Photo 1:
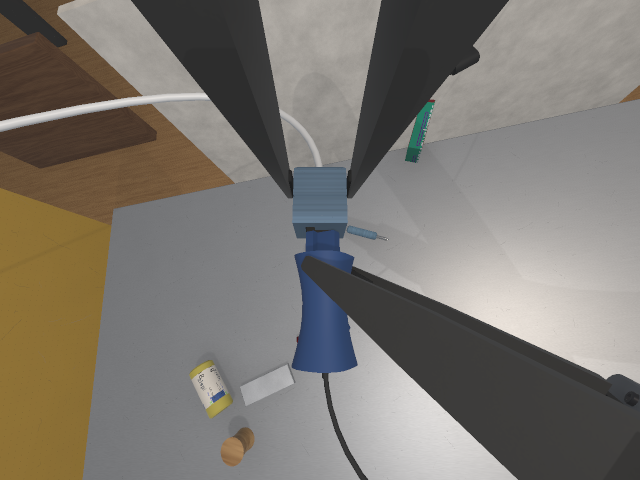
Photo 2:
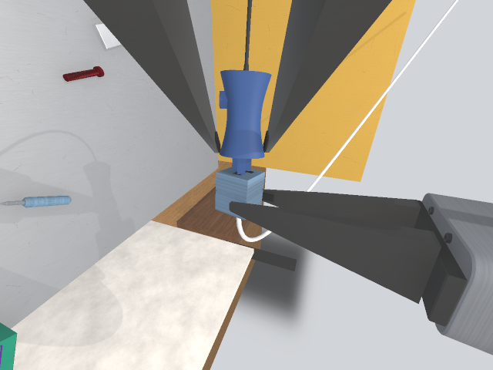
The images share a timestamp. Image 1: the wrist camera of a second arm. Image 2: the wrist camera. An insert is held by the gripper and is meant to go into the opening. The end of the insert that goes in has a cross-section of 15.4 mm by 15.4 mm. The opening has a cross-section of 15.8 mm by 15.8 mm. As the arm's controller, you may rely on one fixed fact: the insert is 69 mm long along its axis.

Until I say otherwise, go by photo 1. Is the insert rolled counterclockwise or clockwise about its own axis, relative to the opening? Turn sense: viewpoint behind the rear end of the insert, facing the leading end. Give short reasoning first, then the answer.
Across its leading end, its midline runs from (313, 234) to (336, 231)
Matched to the opening, that would run from (311, 233) to (337, 233)
So it's rolled about 31° counterclockwise
Final answer: counterclockwise
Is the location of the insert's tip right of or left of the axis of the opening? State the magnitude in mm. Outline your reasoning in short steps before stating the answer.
Leading end at (324, 233), opening at (319, 231)
Gap along the axis ≈ 1.3 mm
Pushed straight in, it lands at (324, 230)
Its miss has a component of 4.8 px right
Scale that way ≈ 1.76 px/mm
Offset = 4.8 / 1.76 = 2.7 mm
Final answer: right, 2.7 mm
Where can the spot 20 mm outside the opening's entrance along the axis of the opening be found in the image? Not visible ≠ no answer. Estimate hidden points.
(319, 266)
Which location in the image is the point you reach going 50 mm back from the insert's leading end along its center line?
(325, 326)
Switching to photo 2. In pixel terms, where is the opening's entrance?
(241, 172)
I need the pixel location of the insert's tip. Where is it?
(241, 171)
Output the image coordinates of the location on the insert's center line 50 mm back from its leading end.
(244, 103)
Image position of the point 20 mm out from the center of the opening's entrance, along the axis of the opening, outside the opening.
(243, 147)
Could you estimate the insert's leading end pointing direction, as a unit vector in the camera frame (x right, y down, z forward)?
[-0.05, 0.94, 0.35]
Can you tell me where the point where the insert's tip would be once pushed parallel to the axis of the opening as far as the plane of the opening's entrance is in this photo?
(241, 173)
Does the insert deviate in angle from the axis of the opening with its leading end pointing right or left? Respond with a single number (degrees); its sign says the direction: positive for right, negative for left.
+1
